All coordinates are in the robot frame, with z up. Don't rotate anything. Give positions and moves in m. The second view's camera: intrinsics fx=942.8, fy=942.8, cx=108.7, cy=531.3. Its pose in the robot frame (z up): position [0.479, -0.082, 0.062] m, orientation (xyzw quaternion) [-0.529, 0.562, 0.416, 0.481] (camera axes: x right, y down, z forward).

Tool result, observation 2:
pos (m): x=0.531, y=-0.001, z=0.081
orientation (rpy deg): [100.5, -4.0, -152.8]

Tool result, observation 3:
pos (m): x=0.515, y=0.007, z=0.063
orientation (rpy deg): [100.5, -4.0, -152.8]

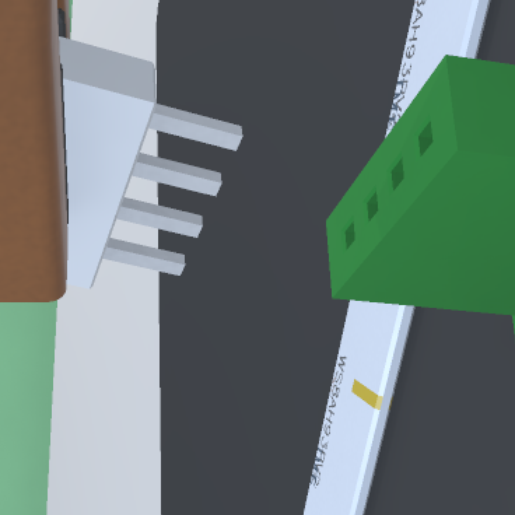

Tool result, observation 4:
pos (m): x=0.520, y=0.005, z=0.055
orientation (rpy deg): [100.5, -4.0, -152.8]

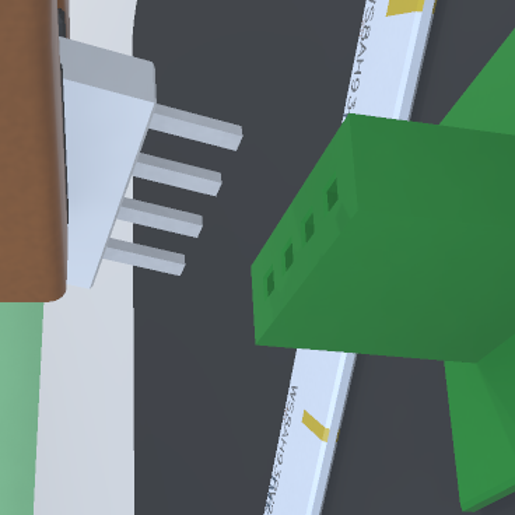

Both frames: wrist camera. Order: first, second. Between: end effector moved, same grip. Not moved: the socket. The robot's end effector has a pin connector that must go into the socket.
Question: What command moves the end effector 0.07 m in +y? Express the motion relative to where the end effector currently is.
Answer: x=0.000, y=0.070, z=0.000

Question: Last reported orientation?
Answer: [100.5, -4.0, -152.8]
